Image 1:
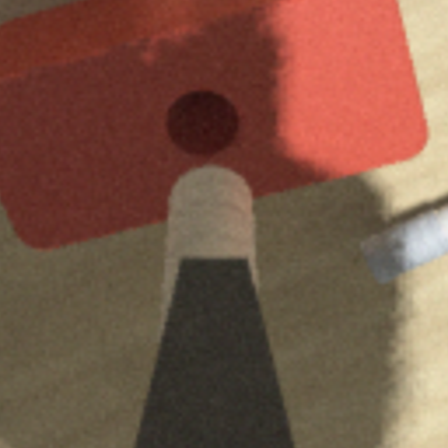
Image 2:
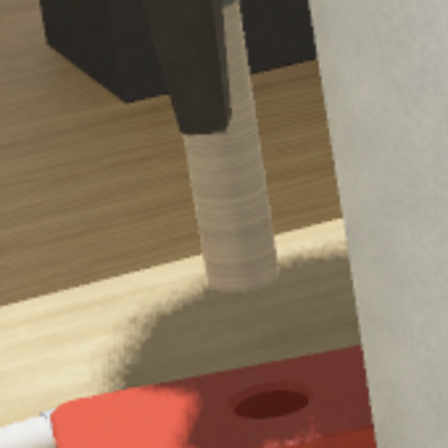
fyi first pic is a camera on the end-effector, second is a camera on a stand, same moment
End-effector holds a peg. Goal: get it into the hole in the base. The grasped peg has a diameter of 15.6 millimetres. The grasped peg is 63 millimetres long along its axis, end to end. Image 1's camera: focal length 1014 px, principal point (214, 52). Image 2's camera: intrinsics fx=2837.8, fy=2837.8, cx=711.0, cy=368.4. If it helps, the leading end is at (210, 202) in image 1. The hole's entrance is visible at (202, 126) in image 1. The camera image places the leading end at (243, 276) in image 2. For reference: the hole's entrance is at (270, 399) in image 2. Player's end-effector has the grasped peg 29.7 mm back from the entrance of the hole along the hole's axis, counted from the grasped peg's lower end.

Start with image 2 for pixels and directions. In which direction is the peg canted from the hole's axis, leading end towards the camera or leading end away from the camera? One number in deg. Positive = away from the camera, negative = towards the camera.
2
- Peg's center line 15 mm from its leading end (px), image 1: (210, 246)
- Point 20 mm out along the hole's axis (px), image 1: (201, 175)
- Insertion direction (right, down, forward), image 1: [0.00, -0.42, 0.91]
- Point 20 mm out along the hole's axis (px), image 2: (258, 316)
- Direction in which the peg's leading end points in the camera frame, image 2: [0.07, 0.89, 0.44]
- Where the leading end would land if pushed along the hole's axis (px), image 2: (261, 400)
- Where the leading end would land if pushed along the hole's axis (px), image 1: (211, 126)
